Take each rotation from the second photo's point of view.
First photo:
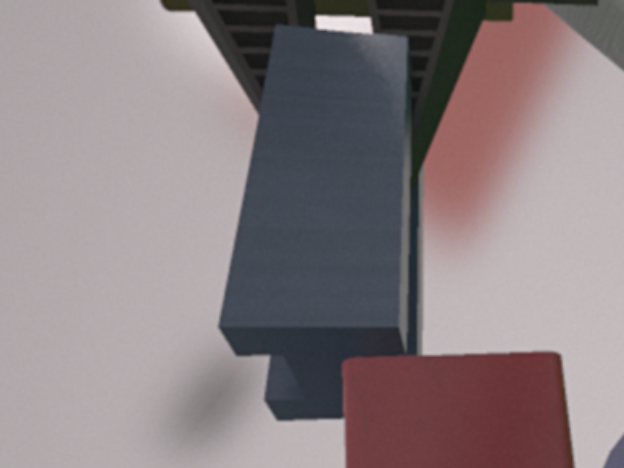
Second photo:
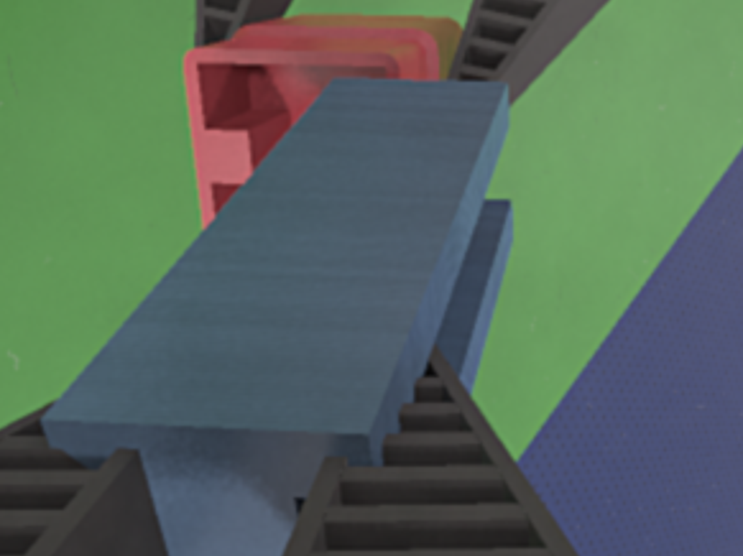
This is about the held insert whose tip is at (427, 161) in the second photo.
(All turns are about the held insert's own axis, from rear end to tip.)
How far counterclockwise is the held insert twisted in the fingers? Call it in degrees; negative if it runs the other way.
1
